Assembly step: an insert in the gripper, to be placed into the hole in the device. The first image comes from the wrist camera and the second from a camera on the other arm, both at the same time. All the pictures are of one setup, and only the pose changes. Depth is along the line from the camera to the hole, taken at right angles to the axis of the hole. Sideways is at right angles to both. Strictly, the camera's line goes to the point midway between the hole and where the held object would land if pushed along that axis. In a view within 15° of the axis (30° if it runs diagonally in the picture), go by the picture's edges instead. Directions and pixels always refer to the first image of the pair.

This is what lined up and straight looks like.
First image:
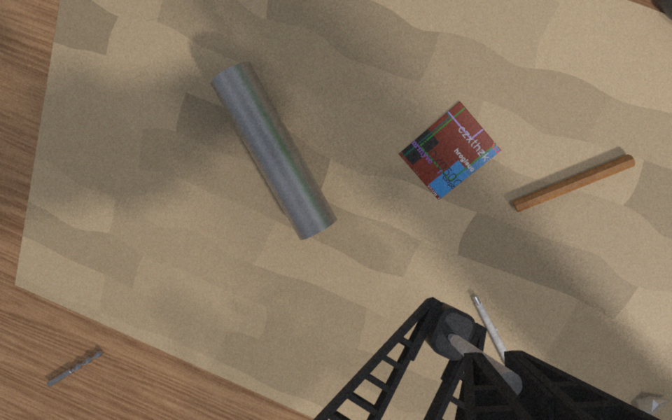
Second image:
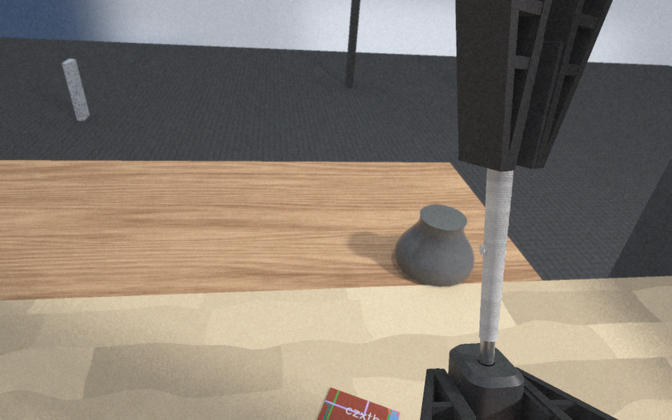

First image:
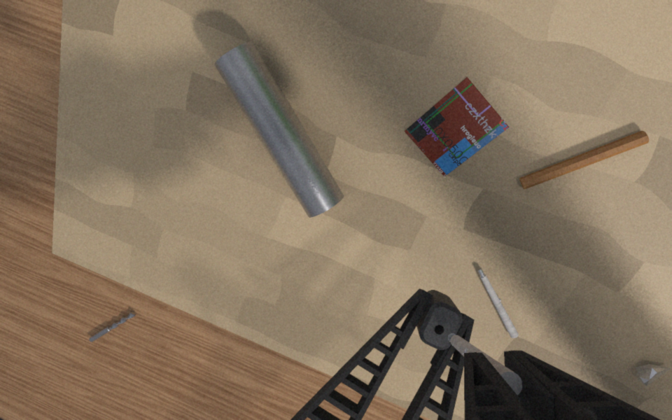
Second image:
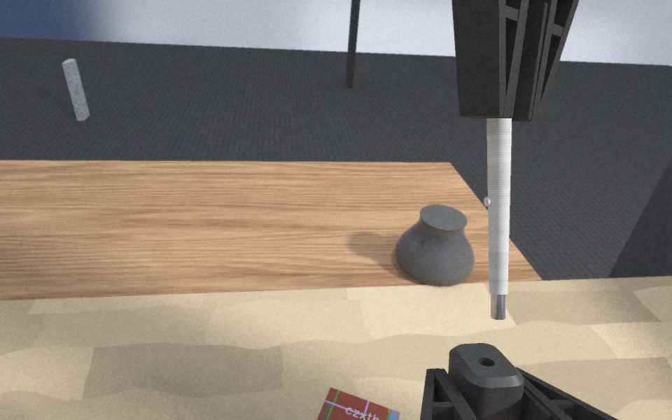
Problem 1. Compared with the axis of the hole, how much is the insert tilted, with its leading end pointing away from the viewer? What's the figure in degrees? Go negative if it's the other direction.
+5
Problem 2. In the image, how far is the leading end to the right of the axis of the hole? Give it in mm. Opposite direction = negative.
+3.5
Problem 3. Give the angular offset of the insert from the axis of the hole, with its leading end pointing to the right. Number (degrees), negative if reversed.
-7
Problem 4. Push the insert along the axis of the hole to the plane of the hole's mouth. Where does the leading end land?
(447, 329)

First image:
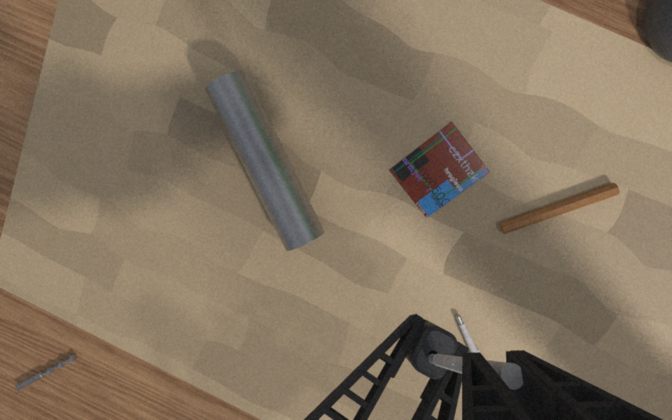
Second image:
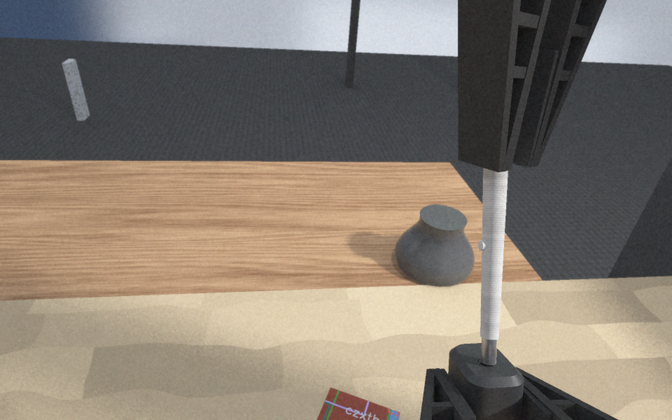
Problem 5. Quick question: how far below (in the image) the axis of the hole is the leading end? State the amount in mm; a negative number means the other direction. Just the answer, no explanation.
+1.1
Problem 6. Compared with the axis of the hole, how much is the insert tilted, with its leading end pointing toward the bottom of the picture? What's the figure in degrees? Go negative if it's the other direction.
+7
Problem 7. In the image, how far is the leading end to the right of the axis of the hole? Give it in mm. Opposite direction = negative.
-0.5
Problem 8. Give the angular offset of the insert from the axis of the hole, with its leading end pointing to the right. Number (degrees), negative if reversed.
-7
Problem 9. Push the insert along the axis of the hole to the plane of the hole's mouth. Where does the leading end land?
(432, 358)

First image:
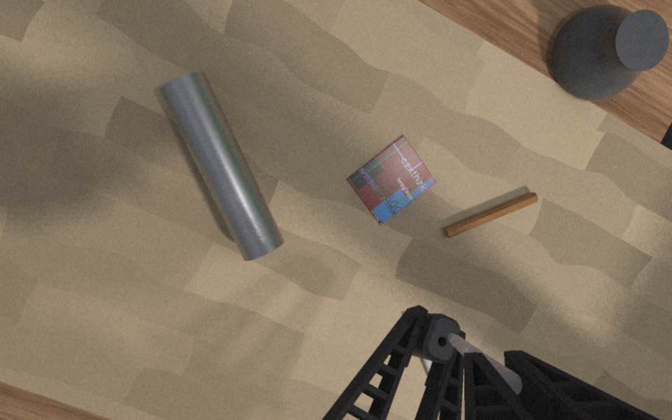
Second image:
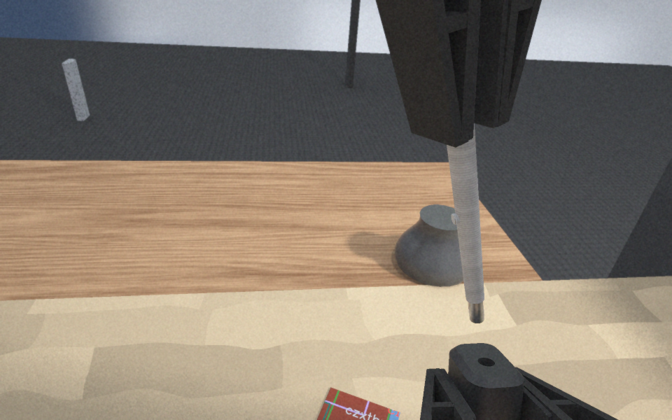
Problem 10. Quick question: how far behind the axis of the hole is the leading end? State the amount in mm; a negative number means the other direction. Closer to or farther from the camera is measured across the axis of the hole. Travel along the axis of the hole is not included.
-2.1
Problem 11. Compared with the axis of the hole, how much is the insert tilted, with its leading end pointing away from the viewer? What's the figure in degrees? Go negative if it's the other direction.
+16
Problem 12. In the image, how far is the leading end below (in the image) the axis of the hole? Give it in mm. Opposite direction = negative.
-2.2
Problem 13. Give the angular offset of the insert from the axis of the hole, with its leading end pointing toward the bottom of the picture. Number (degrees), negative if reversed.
-9
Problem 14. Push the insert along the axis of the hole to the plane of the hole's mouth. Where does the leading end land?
(438, 335)

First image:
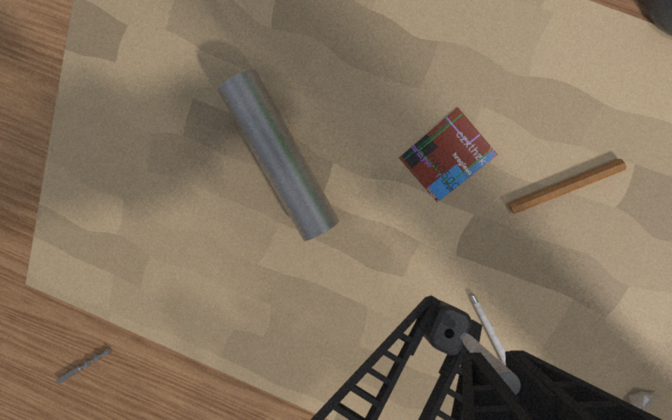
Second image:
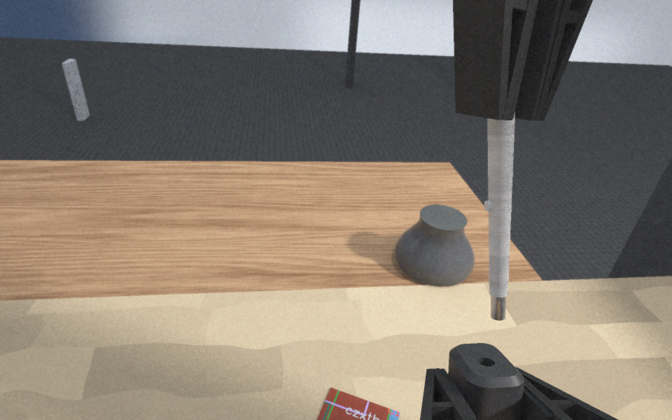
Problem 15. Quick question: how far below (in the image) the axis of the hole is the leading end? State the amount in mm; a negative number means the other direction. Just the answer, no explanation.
-0.5
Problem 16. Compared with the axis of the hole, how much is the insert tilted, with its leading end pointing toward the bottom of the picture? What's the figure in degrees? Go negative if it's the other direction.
0
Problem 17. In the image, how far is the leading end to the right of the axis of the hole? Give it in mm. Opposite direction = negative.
+4.1
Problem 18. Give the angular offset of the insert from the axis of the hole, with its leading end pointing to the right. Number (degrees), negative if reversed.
+5
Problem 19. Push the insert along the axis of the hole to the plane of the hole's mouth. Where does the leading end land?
(458, 332)
